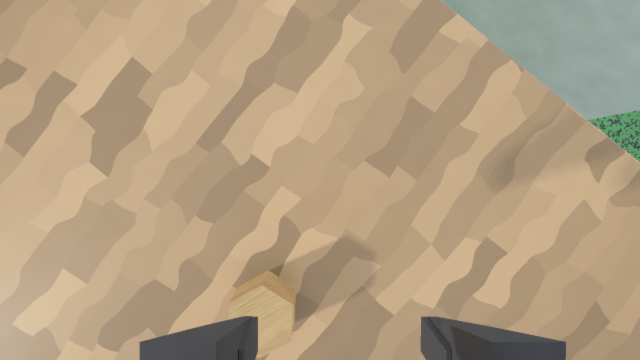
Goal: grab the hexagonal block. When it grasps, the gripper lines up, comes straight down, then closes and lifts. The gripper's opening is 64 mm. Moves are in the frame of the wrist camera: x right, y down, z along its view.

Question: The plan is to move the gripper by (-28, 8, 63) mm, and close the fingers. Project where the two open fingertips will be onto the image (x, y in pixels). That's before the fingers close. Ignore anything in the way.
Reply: (228, 300) and (340, 300)

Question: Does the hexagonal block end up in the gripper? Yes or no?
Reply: Yes

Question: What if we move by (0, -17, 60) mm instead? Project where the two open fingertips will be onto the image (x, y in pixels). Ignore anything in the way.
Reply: (276, 257) and (390, 257)

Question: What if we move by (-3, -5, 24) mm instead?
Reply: (261, 300) and (400, 301)

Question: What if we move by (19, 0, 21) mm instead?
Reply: (308, 313) and (449, 313)
